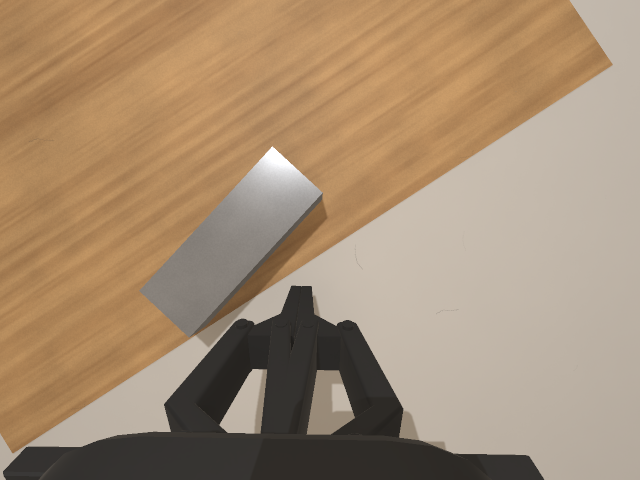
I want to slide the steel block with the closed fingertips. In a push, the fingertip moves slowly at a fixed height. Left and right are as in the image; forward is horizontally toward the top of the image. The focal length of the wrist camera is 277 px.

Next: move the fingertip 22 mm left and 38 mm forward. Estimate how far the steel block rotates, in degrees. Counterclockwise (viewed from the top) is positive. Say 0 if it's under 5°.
26
